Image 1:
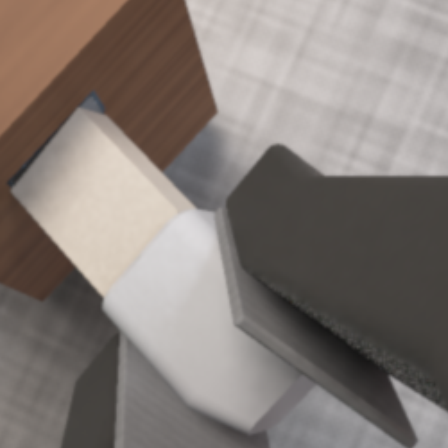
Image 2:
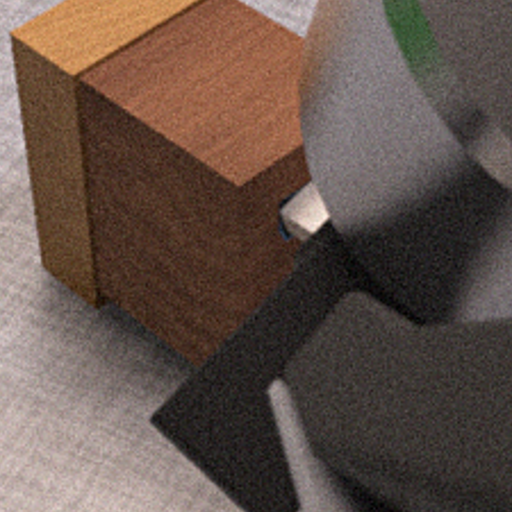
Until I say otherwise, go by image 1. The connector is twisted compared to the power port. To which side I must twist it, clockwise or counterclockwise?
Clockwise
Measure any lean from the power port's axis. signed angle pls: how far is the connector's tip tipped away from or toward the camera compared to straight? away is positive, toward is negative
+9°
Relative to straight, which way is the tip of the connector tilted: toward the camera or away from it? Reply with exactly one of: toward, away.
away
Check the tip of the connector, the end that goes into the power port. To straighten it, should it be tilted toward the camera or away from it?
Toward the camera
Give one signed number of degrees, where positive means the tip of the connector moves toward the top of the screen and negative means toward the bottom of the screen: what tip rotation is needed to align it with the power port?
-4
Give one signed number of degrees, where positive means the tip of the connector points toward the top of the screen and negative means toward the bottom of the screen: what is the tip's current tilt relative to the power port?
4
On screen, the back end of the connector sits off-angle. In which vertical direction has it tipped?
Down
